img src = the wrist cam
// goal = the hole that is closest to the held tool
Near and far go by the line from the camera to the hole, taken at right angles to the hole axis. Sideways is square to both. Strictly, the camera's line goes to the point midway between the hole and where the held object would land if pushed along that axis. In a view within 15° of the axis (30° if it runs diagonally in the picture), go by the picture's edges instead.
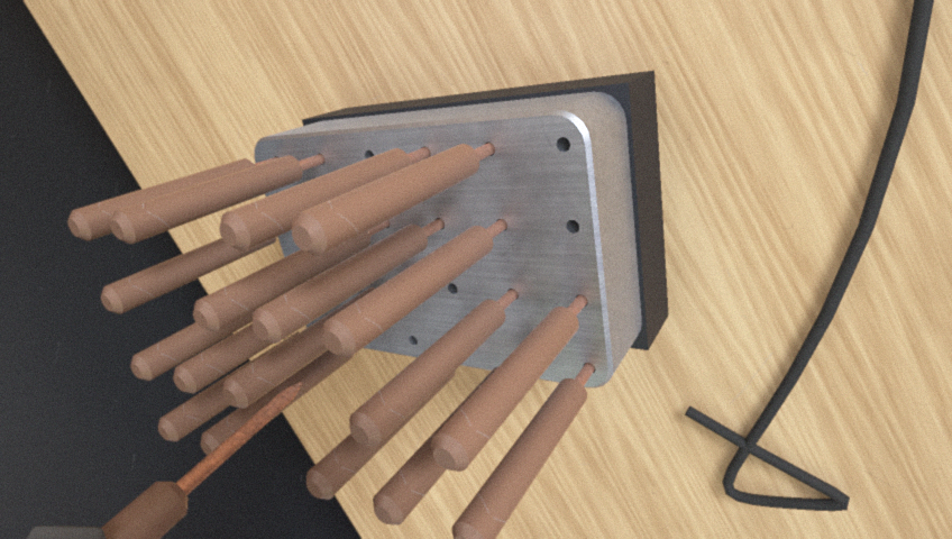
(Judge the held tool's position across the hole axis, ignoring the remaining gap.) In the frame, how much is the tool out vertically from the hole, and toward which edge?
4.6 mm, toward the top edge
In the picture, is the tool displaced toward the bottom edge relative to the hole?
No
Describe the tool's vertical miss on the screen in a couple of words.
Too far up
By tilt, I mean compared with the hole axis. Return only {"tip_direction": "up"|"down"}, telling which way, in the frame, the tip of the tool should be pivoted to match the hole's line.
{"tip_direction": "down"}
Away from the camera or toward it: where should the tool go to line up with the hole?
Toward it
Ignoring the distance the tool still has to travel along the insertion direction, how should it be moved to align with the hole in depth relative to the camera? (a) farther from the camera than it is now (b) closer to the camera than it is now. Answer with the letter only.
b
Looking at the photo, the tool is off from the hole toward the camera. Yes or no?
No
